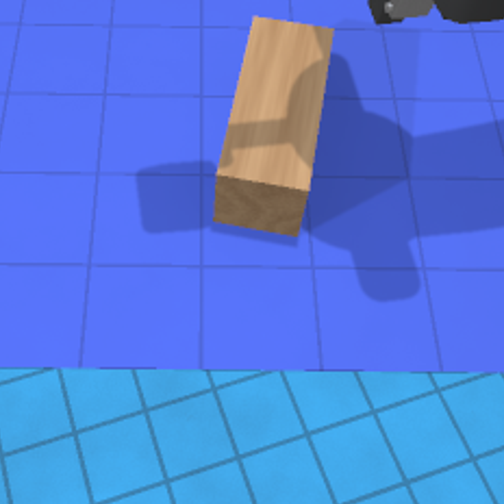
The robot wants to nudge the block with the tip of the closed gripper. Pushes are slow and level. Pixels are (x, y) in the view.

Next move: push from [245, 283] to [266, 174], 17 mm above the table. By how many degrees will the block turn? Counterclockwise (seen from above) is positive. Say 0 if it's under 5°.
0

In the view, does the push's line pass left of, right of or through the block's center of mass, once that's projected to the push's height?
Through it

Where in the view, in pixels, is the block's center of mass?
[275, 123]

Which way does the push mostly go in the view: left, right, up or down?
up
